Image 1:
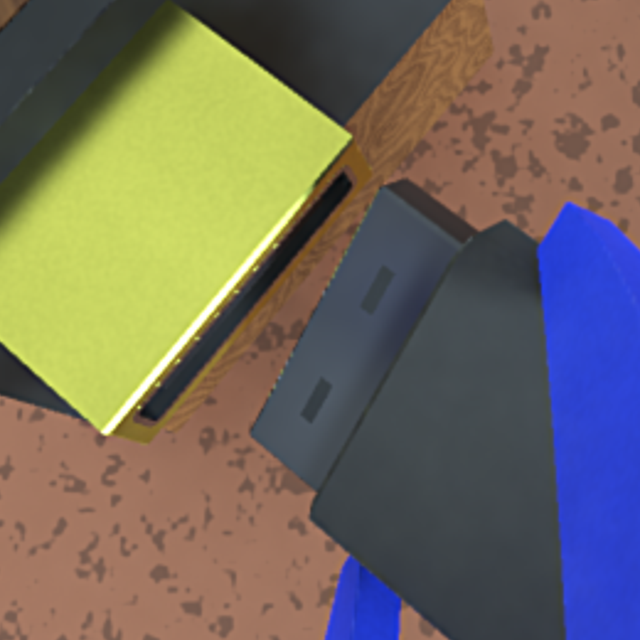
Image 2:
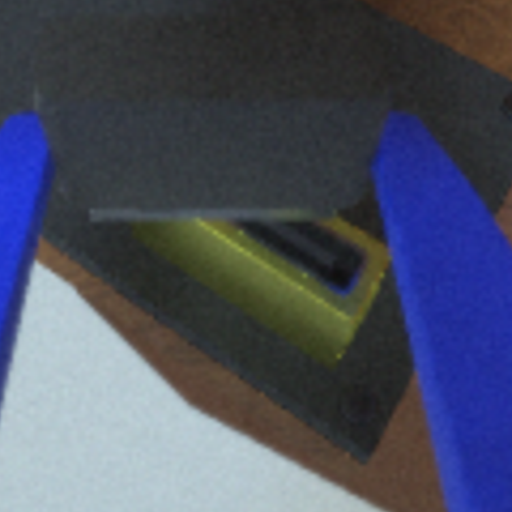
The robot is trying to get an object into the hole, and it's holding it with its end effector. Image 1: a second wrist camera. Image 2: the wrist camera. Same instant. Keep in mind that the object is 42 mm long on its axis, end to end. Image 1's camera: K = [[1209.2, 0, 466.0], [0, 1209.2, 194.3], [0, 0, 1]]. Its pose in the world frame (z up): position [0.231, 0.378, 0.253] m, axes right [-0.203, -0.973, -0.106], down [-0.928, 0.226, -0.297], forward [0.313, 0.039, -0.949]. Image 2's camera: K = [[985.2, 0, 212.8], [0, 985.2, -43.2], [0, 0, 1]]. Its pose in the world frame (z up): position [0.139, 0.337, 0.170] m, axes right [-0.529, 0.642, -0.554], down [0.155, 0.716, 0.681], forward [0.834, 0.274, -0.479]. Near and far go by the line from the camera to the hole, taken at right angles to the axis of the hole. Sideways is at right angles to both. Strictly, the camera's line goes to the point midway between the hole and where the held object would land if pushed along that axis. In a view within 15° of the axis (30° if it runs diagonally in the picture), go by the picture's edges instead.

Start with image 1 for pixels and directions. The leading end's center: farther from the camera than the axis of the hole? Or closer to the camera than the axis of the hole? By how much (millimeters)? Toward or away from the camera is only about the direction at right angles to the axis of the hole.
Closer, 5 mm
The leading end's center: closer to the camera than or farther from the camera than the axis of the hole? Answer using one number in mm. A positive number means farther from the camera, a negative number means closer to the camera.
-5
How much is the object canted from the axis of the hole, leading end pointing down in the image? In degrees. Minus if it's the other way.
0
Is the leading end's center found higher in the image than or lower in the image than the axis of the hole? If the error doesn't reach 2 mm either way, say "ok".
Higher
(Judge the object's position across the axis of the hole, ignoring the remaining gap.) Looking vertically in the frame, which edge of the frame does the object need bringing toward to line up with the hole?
The bottom edge
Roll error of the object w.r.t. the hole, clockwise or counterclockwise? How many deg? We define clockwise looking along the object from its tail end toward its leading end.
Counterclockwise, 34 degrees
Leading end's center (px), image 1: [324, 309]
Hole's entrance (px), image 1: [249, 295]
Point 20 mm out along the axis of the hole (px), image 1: [382, 403]
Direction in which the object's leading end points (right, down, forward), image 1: [-0.78, -0.57, 0.27]
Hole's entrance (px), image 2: [254, 210]
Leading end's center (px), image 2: [213, 201]
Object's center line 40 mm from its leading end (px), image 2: [212, 66]
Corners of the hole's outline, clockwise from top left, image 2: [172, 135], [365, 256], [344, 292], [149, 166]
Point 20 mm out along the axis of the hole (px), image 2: [259, 156]
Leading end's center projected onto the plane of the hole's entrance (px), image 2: [213, 224]
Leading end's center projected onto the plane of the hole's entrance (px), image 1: [259, 257]
